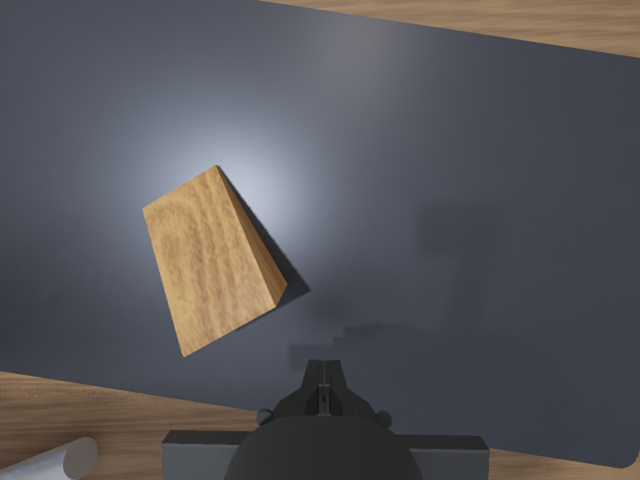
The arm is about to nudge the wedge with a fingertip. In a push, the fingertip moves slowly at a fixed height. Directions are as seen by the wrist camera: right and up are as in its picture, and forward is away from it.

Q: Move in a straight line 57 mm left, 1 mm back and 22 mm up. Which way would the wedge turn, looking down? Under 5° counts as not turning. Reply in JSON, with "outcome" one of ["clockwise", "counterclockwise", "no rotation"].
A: {"outcome": "clockwise"}

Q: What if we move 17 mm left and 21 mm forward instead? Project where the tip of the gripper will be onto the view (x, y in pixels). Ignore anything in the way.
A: (293, 353)

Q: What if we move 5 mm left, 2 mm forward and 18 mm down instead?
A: (313, 408)
